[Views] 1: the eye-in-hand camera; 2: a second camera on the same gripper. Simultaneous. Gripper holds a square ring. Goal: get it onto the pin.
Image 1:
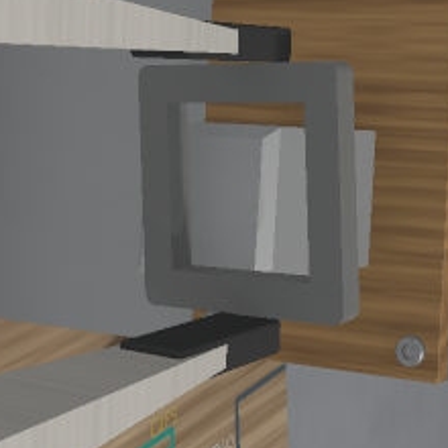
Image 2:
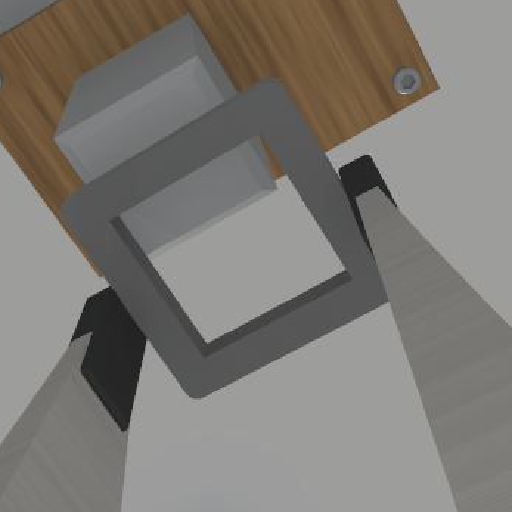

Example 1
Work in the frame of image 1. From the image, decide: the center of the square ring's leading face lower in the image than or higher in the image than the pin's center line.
higher

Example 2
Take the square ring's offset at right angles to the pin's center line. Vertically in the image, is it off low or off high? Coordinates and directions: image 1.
High

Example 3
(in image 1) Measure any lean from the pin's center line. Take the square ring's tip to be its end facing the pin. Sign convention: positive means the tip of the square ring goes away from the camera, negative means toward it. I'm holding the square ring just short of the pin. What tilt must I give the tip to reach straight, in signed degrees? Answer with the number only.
8

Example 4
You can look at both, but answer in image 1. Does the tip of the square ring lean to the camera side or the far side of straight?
It leans to the camera side, by 8°.

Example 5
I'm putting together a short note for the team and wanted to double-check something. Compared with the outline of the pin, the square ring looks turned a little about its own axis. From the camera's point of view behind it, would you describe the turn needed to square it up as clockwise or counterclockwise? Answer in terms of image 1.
Clockwise

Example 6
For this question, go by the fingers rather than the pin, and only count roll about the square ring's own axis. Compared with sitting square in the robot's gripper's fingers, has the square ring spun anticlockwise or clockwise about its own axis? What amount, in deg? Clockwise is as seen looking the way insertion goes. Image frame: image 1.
anticlockwise, 3°

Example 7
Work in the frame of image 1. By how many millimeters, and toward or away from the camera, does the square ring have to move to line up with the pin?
13 mm away from the camera.

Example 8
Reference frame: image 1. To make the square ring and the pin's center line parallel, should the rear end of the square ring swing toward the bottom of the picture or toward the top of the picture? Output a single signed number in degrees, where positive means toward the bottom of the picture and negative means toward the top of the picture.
-5

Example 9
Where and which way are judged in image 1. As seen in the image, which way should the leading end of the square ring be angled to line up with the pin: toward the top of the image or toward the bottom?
bottom
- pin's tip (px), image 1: [200, 201]
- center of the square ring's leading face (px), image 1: [254, 186]
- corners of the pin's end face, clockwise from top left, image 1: [149, 132], [262, 138], [254, 274], [140, 262]
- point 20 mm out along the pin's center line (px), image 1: [122, 207]
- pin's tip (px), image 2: [168, 169]
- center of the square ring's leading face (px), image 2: [233, 238]
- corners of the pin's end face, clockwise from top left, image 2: [70, 147], [192, 76], [262, 190], [145, 255]
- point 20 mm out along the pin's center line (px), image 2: [169, 224]
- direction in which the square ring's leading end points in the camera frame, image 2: [0.06, -0.27, 0.96]
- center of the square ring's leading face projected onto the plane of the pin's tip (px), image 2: [230, 223]
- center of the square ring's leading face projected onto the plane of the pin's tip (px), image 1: [272, 185]

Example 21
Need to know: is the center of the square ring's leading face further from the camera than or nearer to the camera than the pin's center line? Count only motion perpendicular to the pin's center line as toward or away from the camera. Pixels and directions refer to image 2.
further

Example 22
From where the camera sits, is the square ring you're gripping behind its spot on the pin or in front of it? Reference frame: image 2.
Behind
